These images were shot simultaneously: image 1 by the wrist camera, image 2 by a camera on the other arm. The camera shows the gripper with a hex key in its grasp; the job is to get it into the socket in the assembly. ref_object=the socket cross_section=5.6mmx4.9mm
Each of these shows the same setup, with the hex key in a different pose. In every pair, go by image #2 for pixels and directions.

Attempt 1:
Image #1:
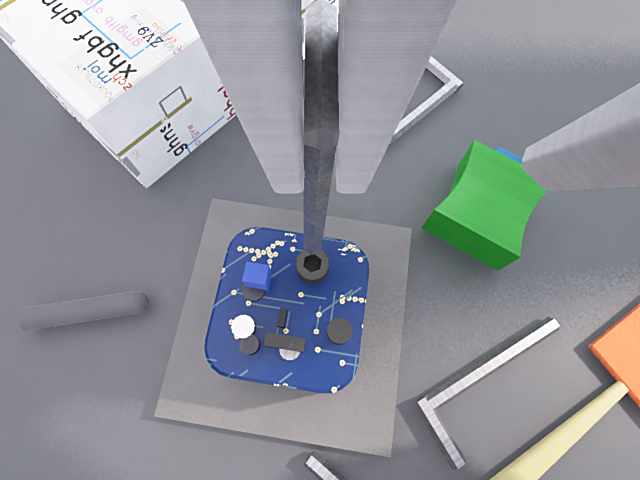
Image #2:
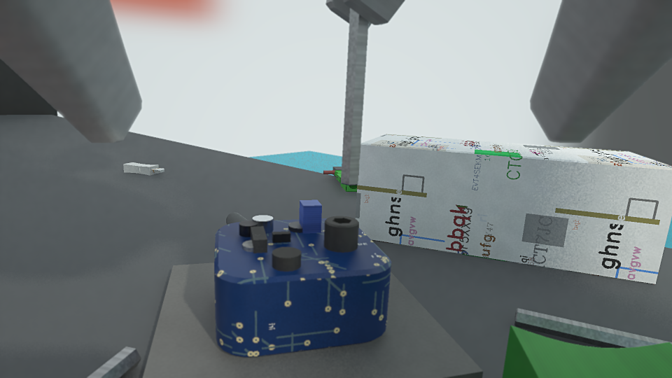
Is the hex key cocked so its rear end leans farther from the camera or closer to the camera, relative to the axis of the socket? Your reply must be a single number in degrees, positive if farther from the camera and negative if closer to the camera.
-1.4
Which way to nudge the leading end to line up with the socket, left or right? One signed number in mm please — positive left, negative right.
2
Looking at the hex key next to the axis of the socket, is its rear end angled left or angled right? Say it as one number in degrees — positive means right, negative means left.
0.4
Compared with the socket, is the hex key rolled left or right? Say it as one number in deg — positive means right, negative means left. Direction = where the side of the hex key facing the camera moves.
9.0
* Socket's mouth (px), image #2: [341, 220]

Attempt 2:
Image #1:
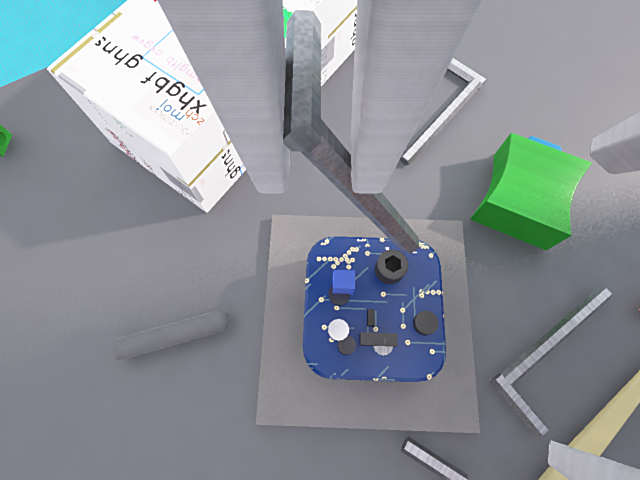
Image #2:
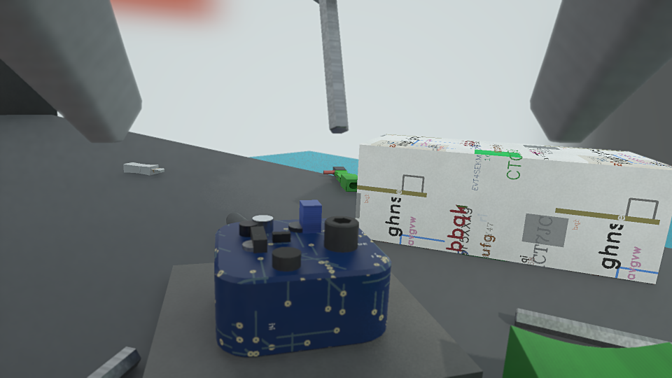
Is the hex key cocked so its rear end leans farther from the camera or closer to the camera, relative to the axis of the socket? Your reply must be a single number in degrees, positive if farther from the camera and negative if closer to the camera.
26.6
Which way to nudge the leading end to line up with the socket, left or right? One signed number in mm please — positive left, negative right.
-2
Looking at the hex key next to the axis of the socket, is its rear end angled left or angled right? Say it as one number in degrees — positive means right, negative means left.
-7.2
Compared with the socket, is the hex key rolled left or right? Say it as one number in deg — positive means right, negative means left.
2.0
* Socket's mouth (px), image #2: [341, 220]
